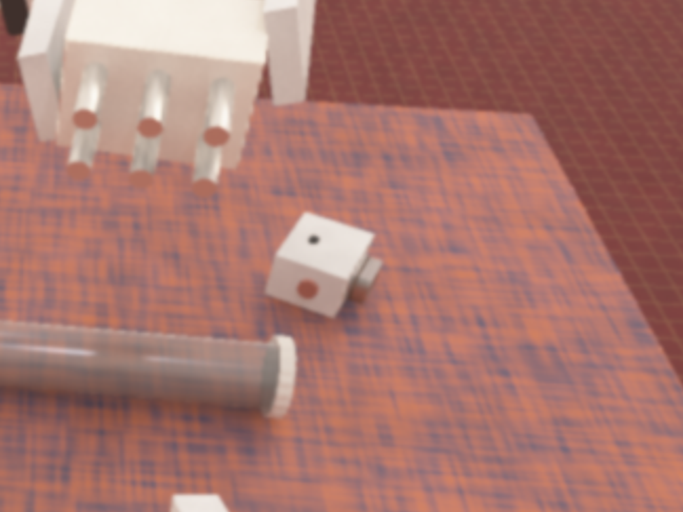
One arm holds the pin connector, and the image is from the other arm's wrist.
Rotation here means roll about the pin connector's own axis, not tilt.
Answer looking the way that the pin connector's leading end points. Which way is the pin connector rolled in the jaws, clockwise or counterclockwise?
Counterclockwise

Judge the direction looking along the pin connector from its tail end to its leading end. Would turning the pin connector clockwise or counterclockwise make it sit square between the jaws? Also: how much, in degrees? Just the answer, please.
Clockwise, 18.3°

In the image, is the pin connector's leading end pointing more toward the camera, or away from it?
Toward

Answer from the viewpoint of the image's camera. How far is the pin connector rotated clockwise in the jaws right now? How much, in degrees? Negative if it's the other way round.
+18.3
